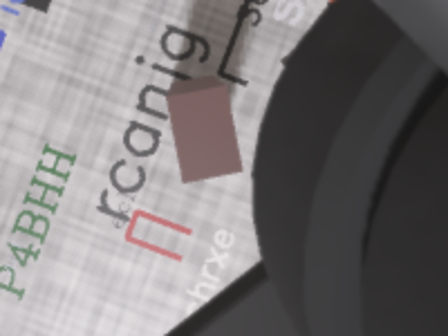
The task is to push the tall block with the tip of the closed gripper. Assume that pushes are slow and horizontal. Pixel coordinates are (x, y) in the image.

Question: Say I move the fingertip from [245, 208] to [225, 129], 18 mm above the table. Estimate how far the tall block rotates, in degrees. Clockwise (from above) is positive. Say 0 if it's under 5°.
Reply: -10
